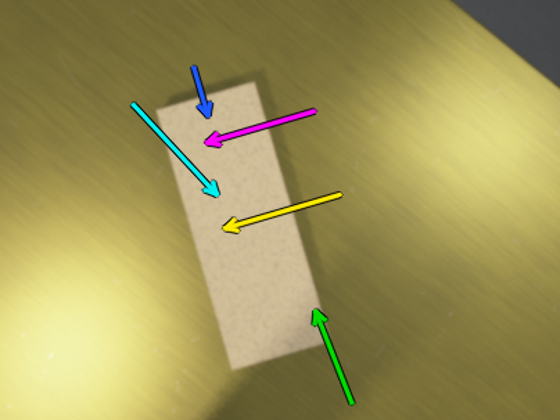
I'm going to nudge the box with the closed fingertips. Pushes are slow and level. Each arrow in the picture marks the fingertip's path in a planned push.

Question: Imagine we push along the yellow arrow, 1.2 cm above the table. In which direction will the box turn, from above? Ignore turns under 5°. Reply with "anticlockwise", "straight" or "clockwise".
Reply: straight

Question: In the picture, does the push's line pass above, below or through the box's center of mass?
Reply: Through it

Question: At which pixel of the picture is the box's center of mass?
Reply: [242, 222]

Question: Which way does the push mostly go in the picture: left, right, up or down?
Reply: left

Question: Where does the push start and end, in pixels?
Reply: From [339, 194] to [225, 228]
